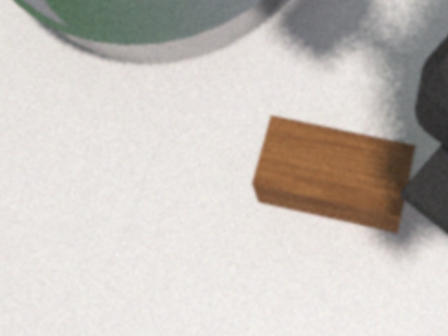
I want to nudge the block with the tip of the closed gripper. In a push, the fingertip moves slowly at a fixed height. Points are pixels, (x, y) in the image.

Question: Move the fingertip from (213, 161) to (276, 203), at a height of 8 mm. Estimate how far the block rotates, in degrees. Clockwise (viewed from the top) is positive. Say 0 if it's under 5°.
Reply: -18
